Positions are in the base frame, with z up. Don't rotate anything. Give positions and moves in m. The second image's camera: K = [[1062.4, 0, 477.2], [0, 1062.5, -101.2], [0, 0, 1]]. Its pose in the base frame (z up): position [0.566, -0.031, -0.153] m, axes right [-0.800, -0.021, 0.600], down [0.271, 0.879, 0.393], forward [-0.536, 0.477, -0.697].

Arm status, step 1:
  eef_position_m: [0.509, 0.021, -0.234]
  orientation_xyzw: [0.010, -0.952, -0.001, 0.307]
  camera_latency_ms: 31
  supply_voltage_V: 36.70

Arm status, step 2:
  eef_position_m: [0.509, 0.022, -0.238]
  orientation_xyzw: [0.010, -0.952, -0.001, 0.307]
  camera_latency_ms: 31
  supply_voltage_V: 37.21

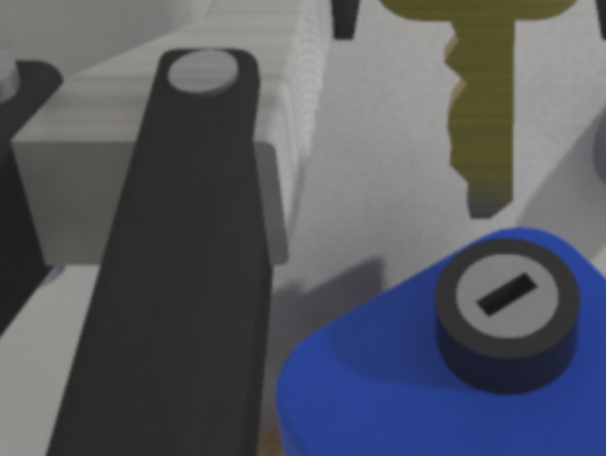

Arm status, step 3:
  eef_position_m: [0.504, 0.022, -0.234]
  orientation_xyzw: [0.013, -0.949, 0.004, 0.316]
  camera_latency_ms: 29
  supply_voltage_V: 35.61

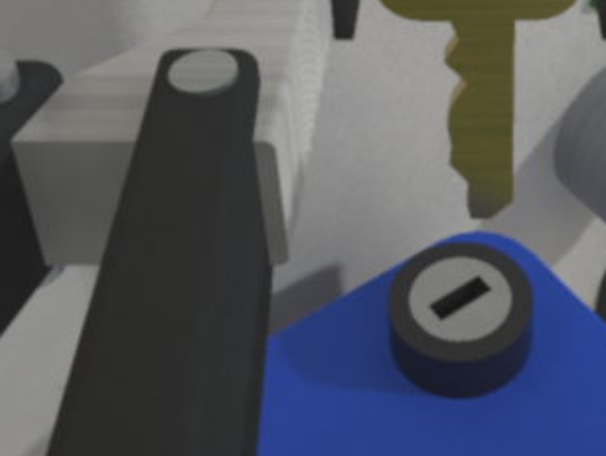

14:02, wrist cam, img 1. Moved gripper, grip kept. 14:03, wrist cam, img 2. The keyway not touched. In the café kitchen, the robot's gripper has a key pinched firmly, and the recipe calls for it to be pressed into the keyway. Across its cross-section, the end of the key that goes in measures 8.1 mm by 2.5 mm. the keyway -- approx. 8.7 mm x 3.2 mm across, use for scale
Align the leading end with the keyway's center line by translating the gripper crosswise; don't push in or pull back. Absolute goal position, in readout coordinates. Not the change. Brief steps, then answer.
Now at [0.504, 0.022, -0.234]
Move by [0.000, 0.000, -0.004]
x: 0.504 + 0.000 = 0.504
y: 0.022 + 0.000 = 0.022
z: -0.234 - 0.004 = -0.238
=> [0.504, 0.022, -0.238]
